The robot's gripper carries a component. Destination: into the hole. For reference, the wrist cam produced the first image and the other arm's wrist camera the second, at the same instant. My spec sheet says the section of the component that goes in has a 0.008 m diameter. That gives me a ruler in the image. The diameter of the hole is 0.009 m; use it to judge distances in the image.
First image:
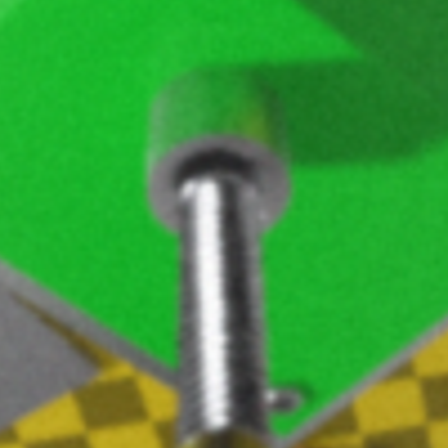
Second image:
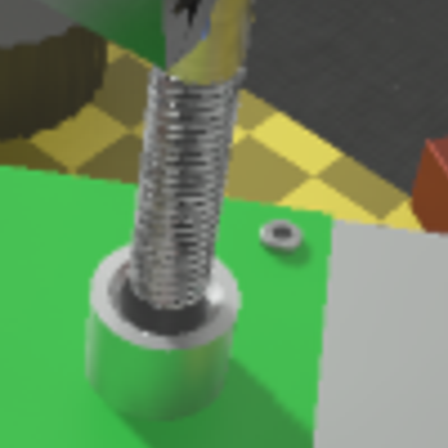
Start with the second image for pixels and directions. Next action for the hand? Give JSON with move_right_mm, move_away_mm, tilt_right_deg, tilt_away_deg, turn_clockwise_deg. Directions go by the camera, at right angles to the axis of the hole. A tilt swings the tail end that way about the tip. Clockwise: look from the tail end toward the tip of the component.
{"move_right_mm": -0.2, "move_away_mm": -0.2, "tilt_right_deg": 0, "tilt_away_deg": 0, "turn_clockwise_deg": 0}
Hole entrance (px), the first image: [219, 190]
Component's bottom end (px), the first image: [219, 201]
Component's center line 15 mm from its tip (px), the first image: [221, 325]
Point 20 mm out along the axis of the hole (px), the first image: [222, 357]
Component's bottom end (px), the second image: [168, 280]
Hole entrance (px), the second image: [165, 293]
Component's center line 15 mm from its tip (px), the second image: [184, 167]
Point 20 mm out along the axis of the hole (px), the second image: [185, 141]
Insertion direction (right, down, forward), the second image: [-0.05, 0.62, 0.78]
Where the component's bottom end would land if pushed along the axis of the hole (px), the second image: [167, 292]
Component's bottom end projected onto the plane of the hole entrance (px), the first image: [218, 188]
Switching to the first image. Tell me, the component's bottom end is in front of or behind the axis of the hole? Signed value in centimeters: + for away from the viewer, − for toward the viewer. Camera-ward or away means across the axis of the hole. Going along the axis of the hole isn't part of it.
-0.02
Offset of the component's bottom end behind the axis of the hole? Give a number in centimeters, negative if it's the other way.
-0.02
